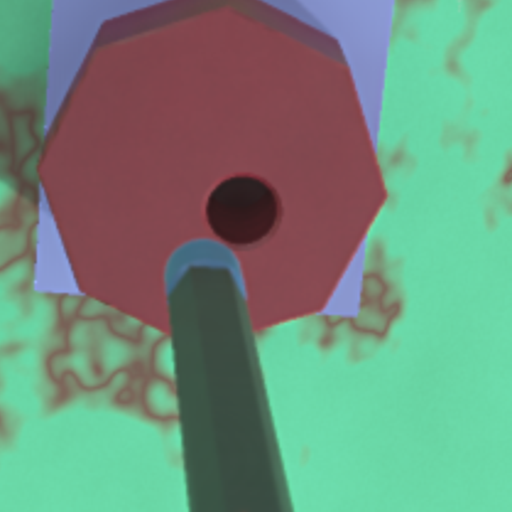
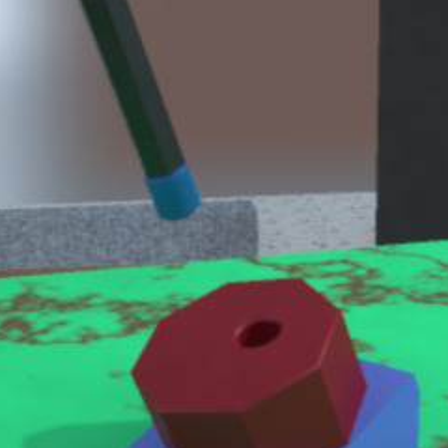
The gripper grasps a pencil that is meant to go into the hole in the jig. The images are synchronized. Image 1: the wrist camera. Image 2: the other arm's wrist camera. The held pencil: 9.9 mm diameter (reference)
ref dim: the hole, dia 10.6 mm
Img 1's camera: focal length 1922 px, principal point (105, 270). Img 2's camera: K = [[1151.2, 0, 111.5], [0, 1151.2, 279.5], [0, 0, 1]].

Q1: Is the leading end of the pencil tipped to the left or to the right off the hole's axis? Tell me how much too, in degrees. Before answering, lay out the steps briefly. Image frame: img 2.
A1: Leading end at (180, 211)
30 mm back along its center line: (134, 87)
If it were straight, that would be at (131, 90)
The difference has a component of 4.5 px to the right
At about 4.89 px/mm, that's 4.5 / 4.89 = 0.9 mm
Its tail end leans asin(0.9 / 30) = 2° that way, so its leading end points to the left
=> Left, 2°
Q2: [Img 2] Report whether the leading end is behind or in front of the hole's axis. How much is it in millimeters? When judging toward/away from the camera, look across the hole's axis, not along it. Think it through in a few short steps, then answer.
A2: Img 2: leading end at (180, 211), hole at (257, 331)
Img 1: leading end at (202, 273), hole at (241, 211)
Let g be the gap along the axis, d the offset away from img 2's camera, and s the offset to the right in img 2
s ≈ -6.1 mm
In img 2 it looks 30.4 mm out along the axis: 0.82 g + 0.57 d + 0.01 s = 30.4
In img 1 it looks 7.4 mm out along the axis: 0.26 g - 0.65 d + 0.71 s = 7.4
Solving: g = 38.9 mm, d = -2.5 mm
=> In front, 2.5 mm
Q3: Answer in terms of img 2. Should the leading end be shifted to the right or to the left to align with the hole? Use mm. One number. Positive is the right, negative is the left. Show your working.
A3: Leading end at (180, 211), hole at (257, 331)
Gap along the axis ≈ 38.5 mm
Pushed straight in, it lands at (235, 346)
Its miss has a component of 26.0 px to the left
Scale that way ≈ 4.28 px/mm
Offset = 26.0 / 4.28 = 6.1 mm
=> 6.1
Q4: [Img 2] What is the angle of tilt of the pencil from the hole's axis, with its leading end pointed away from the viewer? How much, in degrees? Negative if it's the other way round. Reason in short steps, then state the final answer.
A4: Leading end at (180, 211)
30 mm back along its center line: (134, 87)
If it were straight, that would be at (131, 90)
The difference has a component of 1.4 px away from the viewer
At about 1.77 px/mm, that's 1.4 / 1.77 = 0.8 mm
Its tail end leans asin(0.8 / 30) = 2° that way, so its leading end points toward the viewer
=> -2
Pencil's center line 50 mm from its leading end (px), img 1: (225, 413)
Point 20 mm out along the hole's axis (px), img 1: (245, 249)
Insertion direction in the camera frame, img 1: [0.04, -0.29, 0.96]
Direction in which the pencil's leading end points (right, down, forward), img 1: [0.00, -0.29, 0.96]
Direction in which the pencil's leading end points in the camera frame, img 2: [0.34, 0.82, 0.47]
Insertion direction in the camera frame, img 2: [0.36, 0.79, 0.49]
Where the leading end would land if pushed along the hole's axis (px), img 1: (200, 197)
